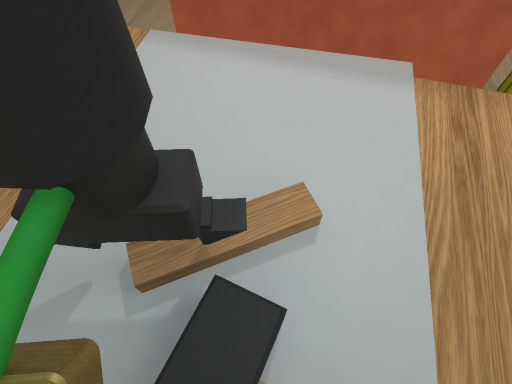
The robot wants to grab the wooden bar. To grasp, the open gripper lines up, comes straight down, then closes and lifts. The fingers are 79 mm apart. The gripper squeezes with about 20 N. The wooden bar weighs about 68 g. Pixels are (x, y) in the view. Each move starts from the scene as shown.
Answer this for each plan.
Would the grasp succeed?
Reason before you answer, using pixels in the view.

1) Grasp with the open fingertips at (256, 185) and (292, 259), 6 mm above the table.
Way in: clear.
The fingers overlap it by 14 mm from their tips.
Width at the pads: 36 mm
Once gripped, the pads press on it head-on.
Weight: about 68 g
Center of mass: (228, 233), 42 mm horizontally from the middle of where it's gripped
The pads can hold that.
Answer: Yes.

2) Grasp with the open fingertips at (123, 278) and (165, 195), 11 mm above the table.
Way in: clear.
The fingers overlap it by 8 mm from their tips.
They only catch its edge, so the first finger pushes it aside.
Answer: No.
